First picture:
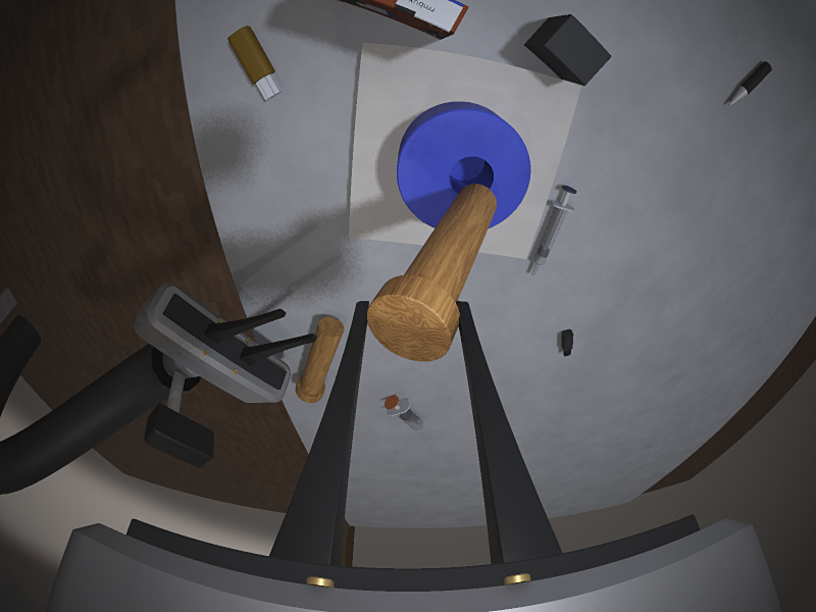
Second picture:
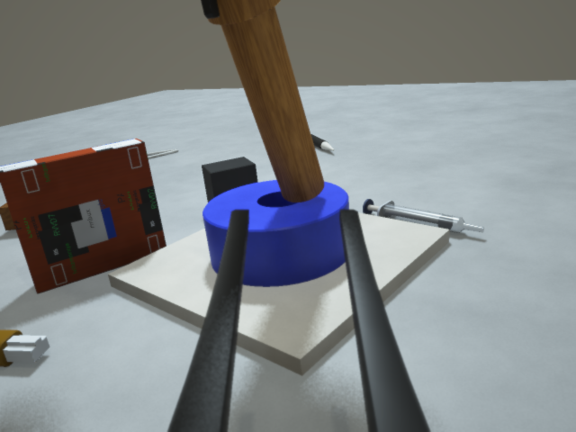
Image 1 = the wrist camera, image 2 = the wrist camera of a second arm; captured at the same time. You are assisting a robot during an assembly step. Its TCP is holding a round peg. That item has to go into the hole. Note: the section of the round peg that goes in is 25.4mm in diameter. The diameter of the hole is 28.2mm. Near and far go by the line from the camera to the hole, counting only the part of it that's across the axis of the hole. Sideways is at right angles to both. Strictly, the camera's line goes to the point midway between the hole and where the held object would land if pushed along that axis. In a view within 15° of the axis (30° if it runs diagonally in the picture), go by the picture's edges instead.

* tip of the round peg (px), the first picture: (476, 202)
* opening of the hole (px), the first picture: (471, 177)
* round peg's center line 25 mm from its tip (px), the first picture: (467, 220)
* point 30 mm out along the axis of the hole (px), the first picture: (479, 196)
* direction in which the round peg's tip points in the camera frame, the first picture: [0.37, -0.64, 0.68]
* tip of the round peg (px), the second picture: (303, 187)
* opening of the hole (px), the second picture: (280, 198)
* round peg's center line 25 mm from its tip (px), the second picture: (291, 152)
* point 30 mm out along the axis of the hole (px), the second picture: (275, 149)
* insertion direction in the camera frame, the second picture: [0.10, 0.93, 0.36]
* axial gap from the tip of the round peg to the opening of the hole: 6.9 mm
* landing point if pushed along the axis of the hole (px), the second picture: (304, 199)
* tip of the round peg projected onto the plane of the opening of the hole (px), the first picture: (475, 198)

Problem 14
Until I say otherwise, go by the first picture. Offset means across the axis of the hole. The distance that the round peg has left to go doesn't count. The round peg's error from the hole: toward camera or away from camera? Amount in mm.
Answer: Away from camera, 14.2 mm.

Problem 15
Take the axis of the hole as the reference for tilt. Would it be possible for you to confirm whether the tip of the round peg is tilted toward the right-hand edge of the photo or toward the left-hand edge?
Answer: It is tilted toward the right-hand edge.

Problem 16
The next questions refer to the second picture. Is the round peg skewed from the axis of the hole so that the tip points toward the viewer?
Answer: no

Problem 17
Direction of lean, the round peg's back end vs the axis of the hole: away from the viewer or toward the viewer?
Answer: toward

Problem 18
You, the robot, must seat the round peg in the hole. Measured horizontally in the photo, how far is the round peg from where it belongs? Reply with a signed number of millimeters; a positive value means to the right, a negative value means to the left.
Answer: +13.6 mm
